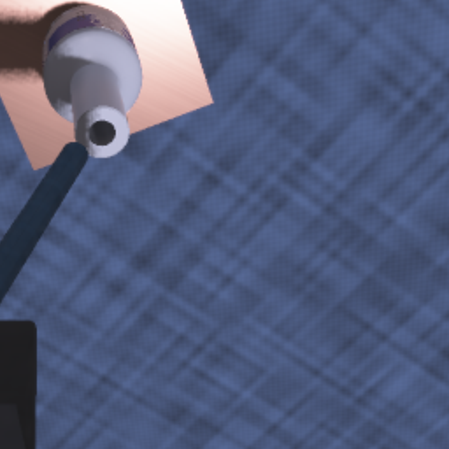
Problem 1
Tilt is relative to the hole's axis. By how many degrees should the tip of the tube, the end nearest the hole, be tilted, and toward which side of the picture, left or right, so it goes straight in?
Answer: 20° to the left
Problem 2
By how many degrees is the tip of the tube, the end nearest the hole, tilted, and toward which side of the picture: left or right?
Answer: 20° to the right
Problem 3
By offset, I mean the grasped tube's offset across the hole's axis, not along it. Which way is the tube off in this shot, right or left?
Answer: It's off to the left.
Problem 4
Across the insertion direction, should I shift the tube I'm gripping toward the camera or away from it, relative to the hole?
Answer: I should shift it away from the camera.
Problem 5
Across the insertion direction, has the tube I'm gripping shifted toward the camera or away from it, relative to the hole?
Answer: It has shifted toward the camera.
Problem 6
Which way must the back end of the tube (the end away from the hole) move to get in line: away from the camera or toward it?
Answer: Toward it
